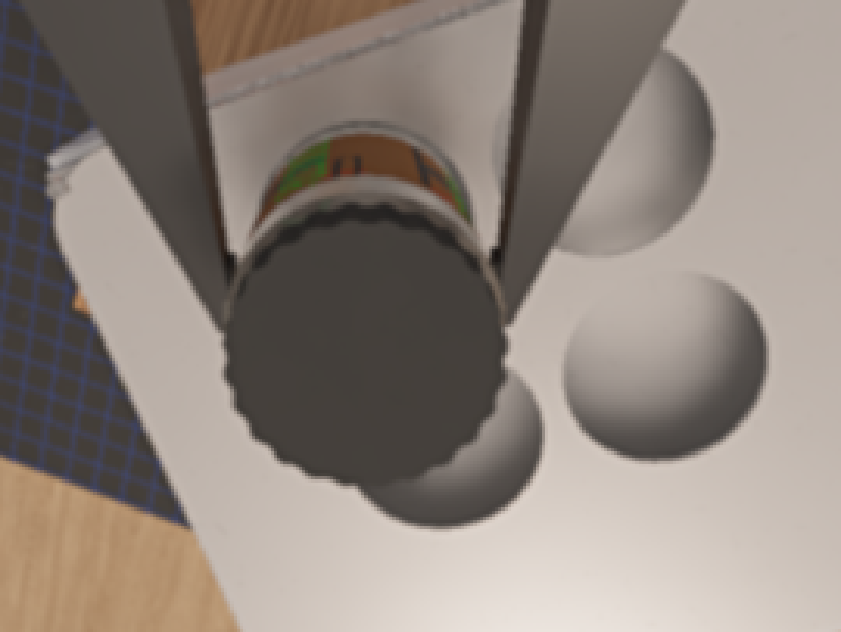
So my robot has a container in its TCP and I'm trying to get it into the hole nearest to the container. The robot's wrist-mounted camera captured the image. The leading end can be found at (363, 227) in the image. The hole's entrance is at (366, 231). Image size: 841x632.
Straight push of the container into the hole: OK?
Yes. It's lined up and straight, so push it straight in.
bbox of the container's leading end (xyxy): [270, 134, 455, 314]
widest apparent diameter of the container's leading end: 185 px
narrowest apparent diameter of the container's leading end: 179 px
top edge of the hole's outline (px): (365, 121)
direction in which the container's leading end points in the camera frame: [-0.03, -0.33, 0.94]
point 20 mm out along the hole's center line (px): (366, 255)
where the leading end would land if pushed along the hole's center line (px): (363, 225)
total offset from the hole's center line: 1 mm
